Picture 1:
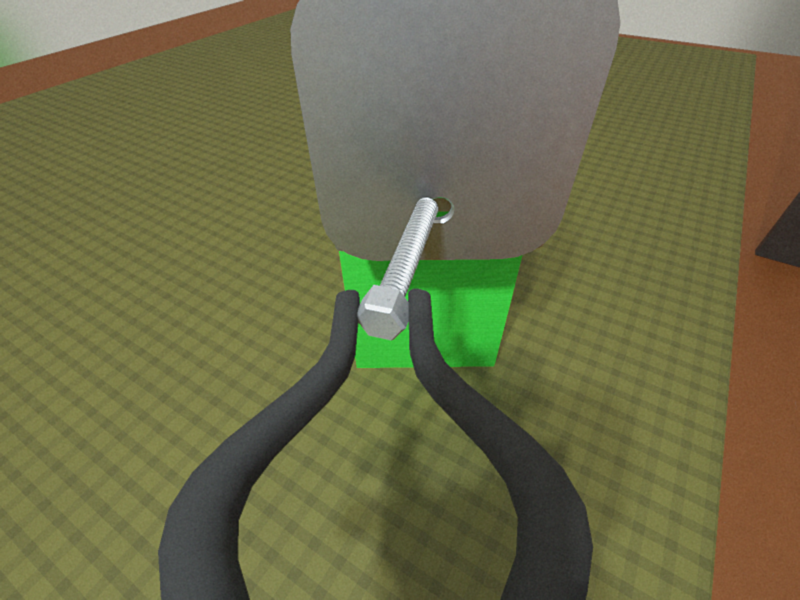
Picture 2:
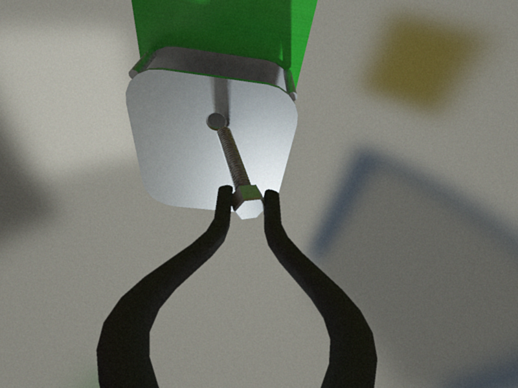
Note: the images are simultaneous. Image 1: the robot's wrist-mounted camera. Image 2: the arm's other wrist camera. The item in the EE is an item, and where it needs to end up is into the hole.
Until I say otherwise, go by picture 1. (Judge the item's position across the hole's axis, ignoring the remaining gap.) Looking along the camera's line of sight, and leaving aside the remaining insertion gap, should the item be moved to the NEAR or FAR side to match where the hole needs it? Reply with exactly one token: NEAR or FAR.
FAR
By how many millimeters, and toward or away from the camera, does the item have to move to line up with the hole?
4.3 mm away from the camera.
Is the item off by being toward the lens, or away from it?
Toward the lens, 4.3 mm.
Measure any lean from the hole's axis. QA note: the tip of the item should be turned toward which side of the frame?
Left
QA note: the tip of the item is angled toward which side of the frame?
Right
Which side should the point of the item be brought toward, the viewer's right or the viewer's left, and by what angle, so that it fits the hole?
The viewer's left, 15.8°
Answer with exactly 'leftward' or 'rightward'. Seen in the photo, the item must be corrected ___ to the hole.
rightward
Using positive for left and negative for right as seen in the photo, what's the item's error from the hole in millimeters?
+4.0 mm
